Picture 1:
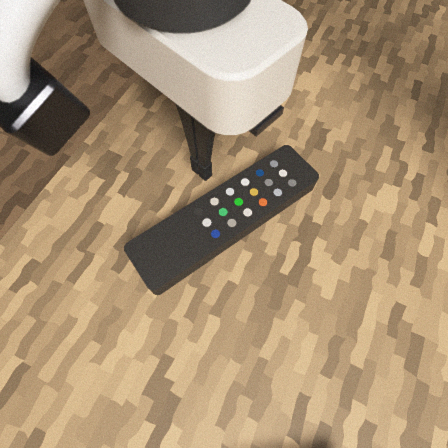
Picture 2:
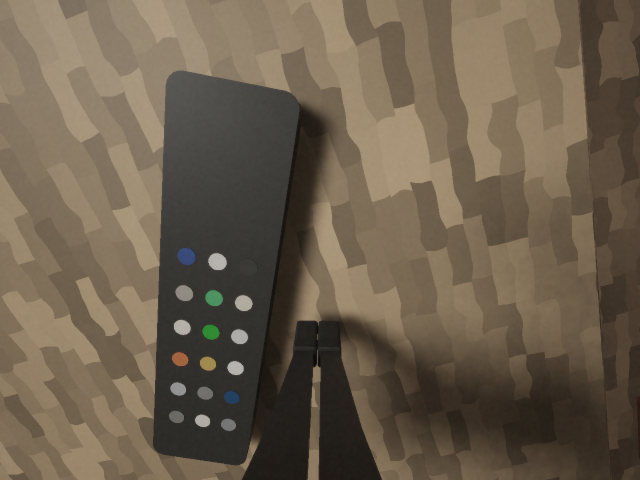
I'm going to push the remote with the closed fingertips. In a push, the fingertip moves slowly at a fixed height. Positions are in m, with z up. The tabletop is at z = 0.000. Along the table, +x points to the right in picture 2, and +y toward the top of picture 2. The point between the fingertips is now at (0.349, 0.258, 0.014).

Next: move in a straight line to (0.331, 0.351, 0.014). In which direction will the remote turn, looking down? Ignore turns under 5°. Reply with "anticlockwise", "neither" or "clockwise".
anticlockwise

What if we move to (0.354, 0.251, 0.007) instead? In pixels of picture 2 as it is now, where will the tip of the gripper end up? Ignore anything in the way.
(329, 334)
